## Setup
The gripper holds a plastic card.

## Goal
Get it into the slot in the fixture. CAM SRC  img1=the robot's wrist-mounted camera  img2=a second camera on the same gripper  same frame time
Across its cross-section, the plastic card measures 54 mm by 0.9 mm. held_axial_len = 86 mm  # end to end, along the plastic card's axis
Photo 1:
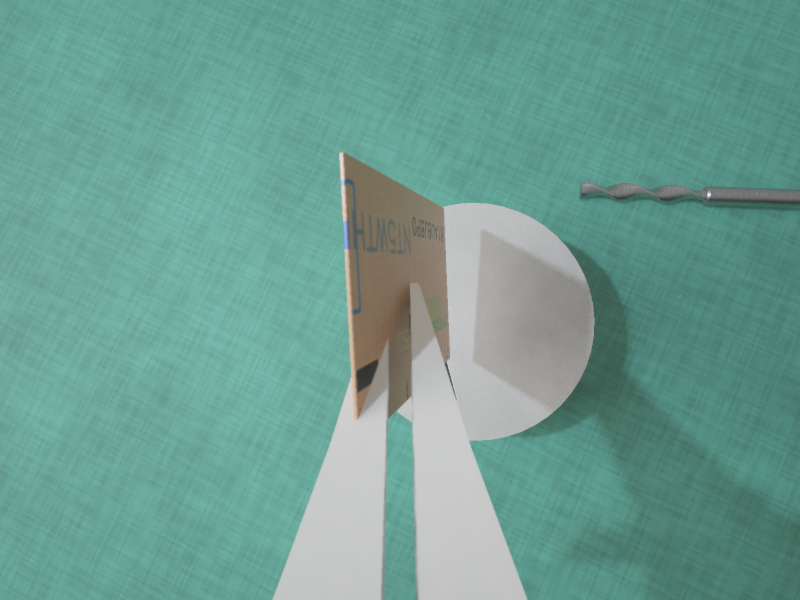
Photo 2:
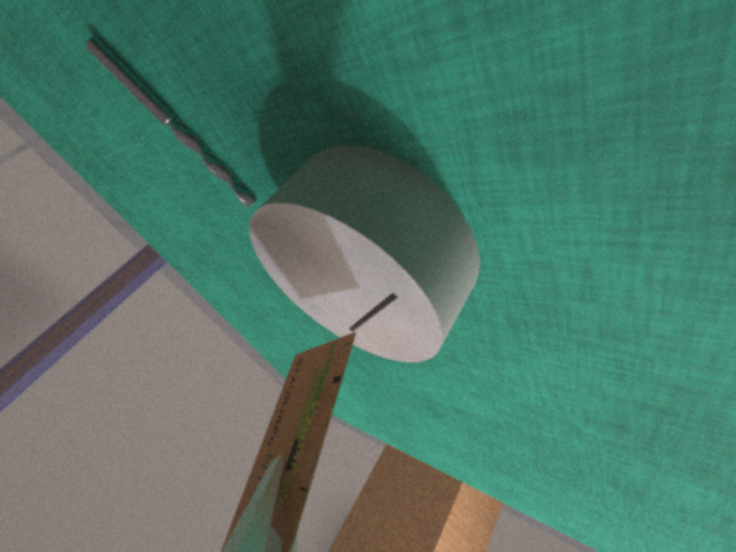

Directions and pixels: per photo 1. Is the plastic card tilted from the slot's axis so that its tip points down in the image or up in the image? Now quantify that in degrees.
9° up
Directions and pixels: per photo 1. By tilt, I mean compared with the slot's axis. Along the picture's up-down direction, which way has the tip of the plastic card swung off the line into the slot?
Upward
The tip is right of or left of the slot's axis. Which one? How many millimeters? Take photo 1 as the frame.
4 mm right
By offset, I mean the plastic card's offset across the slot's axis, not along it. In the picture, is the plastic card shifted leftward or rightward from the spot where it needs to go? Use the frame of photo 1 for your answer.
It's shifted rightward.
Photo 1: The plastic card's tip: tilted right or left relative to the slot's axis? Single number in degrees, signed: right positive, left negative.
+14
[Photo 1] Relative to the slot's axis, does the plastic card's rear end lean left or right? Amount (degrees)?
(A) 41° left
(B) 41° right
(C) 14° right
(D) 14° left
D
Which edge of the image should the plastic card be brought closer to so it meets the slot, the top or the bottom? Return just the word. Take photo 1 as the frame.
bottom
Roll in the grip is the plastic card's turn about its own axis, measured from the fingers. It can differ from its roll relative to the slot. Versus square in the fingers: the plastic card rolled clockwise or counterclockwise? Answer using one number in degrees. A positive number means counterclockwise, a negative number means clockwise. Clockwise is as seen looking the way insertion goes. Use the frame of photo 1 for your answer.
+3
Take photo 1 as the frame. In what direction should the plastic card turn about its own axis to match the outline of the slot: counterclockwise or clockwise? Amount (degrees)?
14° counterclockwise
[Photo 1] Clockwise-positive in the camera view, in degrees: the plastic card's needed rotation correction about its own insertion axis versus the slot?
-14°
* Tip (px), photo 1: (446, 283)
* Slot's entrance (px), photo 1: (435, 331)
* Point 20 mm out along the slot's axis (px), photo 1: (436, 330)
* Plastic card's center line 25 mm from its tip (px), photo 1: (429, 287)
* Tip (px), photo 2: (322, 344)
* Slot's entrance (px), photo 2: (369, 315)
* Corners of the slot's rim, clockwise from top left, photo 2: (348, 328), (392, 292), (397, 297), (352, 331)
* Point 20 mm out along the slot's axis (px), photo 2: (343, 353)
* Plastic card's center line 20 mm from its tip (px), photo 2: (306, 389)
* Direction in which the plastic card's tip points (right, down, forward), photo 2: [0.25, -0.82, 0.51]
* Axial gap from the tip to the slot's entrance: 18 mm
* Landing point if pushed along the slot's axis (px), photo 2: (344, 313)
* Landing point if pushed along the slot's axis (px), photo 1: (444, 289)
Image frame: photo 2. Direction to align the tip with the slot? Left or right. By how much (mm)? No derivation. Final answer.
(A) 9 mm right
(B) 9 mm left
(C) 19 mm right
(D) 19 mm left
A
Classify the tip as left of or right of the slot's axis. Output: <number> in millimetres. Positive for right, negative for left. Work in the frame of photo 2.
-9
